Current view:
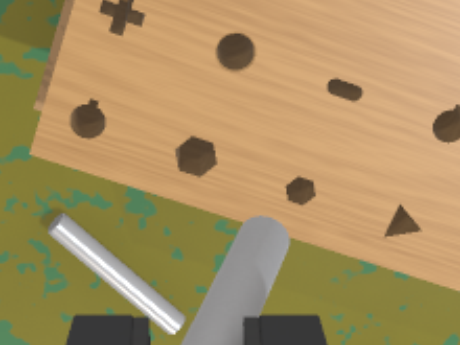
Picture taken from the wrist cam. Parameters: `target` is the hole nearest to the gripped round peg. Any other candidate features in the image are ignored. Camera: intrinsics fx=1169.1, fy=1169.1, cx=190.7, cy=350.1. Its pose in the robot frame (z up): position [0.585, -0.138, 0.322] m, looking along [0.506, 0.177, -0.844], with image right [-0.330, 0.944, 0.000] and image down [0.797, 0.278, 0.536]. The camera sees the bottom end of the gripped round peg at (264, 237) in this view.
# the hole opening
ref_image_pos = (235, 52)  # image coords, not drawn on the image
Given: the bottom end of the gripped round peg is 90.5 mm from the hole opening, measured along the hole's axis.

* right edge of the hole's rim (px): (254, 49)
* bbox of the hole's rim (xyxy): [216, 33, 254, 70]
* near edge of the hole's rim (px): (233, 33)
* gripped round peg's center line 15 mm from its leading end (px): (241, 287)
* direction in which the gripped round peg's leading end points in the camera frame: [0.27, -0.55, 0.79]
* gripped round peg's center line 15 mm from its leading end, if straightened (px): (270, 285)
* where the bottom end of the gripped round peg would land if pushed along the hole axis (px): (242, 50)

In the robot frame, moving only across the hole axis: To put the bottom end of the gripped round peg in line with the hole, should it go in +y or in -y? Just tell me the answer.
-y

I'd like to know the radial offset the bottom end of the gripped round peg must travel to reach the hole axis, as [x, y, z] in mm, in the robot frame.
[0.9, -1.4, 0.0]

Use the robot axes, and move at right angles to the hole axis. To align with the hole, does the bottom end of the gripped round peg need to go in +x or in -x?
+x

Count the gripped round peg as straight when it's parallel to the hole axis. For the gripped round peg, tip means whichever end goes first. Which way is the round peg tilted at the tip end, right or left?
Right

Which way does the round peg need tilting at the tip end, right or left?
Left

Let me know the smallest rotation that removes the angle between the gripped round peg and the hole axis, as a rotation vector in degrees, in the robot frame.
[-14, -7, 0]
